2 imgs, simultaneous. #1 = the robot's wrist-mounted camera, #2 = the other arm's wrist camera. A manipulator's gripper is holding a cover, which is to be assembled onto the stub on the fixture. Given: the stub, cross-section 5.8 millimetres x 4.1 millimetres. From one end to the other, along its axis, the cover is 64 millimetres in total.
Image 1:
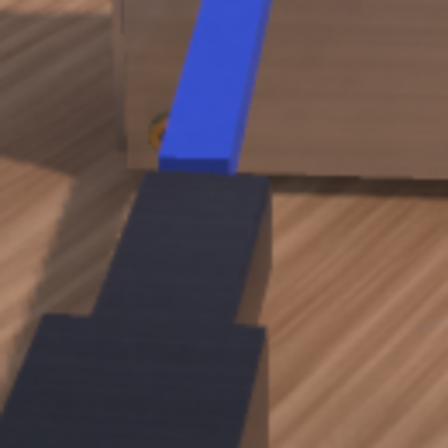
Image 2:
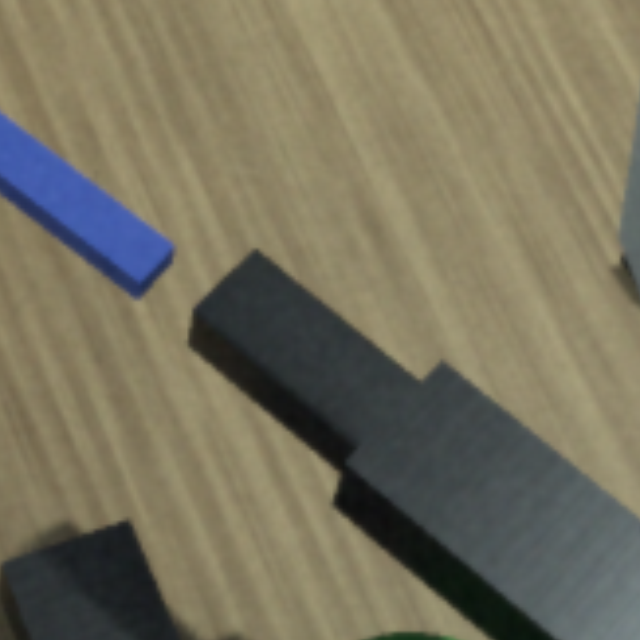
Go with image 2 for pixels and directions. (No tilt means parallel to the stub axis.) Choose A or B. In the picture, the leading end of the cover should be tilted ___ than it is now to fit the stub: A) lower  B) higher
A
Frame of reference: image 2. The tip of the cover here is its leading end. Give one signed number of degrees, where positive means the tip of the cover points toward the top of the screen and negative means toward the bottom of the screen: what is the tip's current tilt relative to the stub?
2
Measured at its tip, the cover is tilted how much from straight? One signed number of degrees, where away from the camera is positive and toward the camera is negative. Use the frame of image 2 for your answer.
+2°
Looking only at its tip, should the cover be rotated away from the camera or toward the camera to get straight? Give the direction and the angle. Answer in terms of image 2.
Toward the camera, 2°
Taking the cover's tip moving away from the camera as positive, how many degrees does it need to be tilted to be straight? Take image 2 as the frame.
-2°
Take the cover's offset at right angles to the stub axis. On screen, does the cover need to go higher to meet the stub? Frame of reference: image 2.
No
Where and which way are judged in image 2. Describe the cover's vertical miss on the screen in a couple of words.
Too far up
